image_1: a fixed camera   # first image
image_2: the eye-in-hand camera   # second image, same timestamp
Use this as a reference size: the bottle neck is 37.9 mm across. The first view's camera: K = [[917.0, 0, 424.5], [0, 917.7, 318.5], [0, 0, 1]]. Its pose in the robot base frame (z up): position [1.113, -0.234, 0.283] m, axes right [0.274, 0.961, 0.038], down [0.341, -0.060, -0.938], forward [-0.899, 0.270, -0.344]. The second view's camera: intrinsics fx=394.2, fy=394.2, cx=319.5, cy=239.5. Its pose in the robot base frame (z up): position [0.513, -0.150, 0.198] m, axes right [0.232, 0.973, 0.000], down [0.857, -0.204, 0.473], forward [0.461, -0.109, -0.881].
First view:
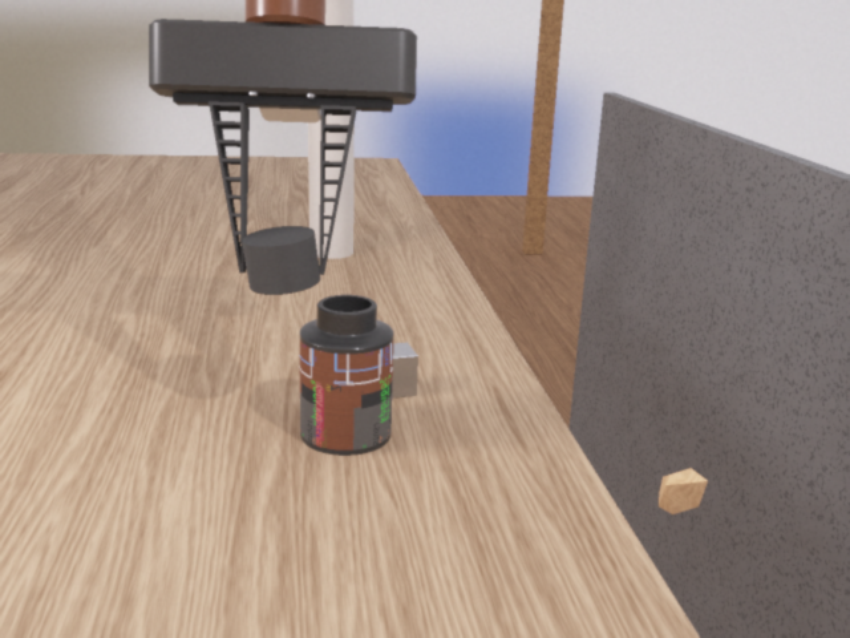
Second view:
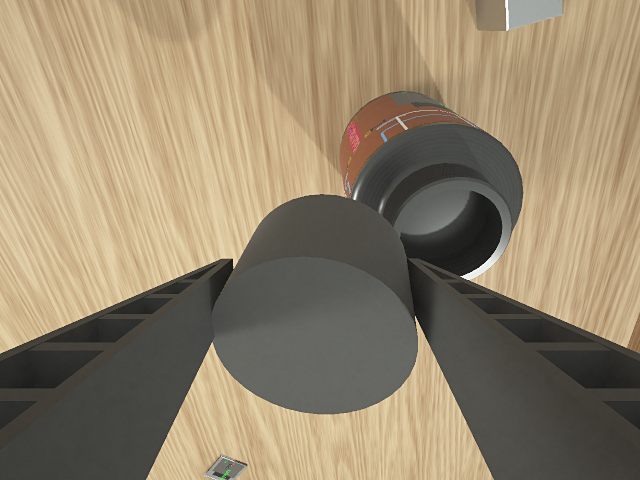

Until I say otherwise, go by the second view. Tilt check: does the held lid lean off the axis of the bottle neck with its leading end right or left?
Right
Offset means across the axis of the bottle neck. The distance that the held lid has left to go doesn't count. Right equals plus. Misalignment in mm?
-36.9 mm
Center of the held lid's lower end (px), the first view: [285, 283]
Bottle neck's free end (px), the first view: [347, 303]
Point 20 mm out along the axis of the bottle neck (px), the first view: [347, 273]
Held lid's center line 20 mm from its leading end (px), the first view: [280, 252]
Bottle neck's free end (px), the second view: [450, 236]
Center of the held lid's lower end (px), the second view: [326, 267]
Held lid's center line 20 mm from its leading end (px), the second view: [317, 313]
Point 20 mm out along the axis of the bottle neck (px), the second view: [472, 272]
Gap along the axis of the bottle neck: 13.6 mm
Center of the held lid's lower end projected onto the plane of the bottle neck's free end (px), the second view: [325, 243]
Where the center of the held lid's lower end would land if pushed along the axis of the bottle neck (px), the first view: [285, 303]
